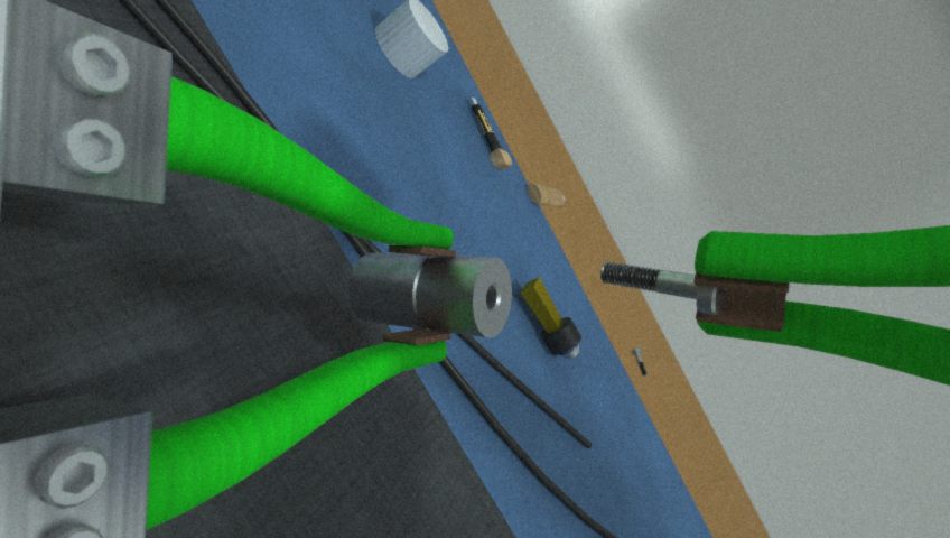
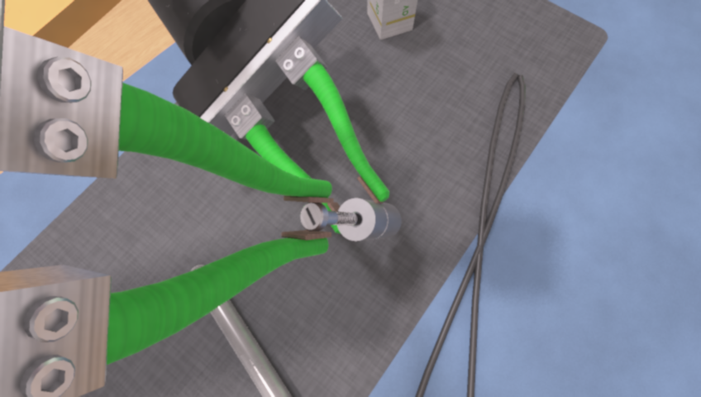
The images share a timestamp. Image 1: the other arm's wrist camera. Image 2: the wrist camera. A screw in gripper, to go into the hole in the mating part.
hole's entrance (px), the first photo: (493, 297)
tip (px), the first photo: (605, 272)
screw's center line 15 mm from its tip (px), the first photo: (673, 283)
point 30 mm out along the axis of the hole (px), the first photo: (621, 308)
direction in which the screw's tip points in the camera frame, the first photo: [-0.79, -0.15, 0.59]
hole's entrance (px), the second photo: (355, 219)
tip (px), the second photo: (351, 219)
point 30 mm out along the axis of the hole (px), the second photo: (322, 217)
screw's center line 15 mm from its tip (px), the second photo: (327, 217)
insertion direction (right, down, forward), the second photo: [0.41, 0.06, 0.91]
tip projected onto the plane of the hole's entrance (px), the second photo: (375, 220)
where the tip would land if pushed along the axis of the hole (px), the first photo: (507, 267)
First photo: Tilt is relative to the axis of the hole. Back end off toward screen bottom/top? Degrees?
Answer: Toward screen bottom, 6.3°
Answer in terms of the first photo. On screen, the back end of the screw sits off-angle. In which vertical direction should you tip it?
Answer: Up
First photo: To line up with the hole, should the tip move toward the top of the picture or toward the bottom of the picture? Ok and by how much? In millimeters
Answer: 7.5 mm down
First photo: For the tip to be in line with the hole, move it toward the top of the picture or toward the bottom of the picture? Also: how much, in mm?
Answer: 7.5 mm down
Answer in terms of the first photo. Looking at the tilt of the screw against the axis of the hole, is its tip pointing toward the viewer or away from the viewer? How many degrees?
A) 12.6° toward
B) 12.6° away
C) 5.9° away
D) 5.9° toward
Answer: C
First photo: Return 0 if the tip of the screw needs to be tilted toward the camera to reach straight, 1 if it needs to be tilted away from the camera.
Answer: 0
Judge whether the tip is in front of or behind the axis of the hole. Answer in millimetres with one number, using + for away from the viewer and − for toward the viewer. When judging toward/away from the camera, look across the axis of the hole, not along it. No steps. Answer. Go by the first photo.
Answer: 5.8
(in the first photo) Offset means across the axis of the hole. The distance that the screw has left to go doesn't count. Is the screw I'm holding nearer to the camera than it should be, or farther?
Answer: It's farther than it should be.
